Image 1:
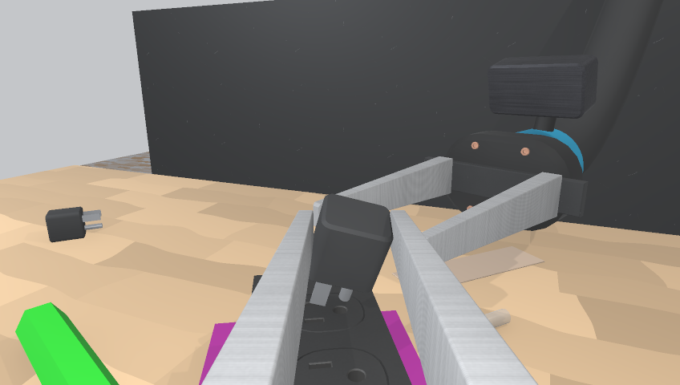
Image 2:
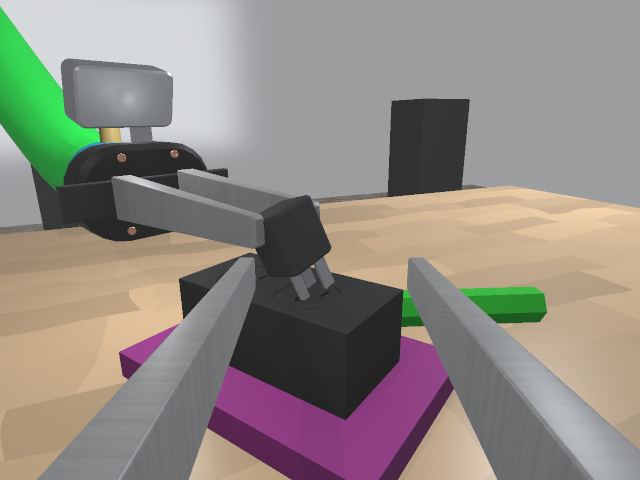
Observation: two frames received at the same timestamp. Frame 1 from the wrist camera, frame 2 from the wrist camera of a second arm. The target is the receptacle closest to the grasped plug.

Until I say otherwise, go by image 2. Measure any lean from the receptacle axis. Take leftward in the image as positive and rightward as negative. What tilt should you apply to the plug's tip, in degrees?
22°
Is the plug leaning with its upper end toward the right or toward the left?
Its upper end is leaning toward the left.
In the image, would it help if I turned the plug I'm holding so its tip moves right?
No
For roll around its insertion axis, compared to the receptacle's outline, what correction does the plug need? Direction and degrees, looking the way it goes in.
Counterclockwise 8°
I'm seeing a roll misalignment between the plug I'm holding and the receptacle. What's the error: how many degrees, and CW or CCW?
8° CW
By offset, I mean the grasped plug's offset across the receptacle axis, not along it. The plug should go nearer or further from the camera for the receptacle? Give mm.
Further, 5.5 mm.
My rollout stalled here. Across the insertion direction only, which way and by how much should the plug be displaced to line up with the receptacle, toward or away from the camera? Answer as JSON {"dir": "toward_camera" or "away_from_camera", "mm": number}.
{"dir": "away_from_camera", "mm": 5.5}
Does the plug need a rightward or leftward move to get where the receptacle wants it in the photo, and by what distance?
Leftward, 3.0 mm
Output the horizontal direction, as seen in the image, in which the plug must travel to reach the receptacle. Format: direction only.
left
